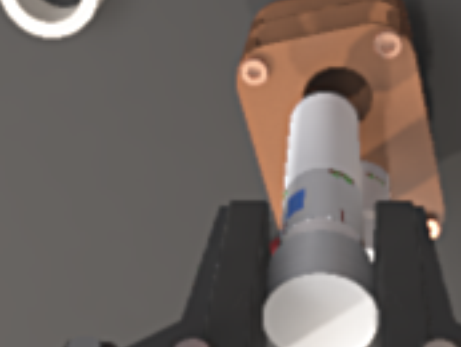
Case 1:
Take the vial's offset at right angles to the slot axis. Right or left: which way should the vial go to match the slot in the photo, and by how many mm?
Right, 2.8 mm
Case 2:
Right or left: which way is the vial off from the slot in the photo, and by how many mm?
Left, 2.8 mm
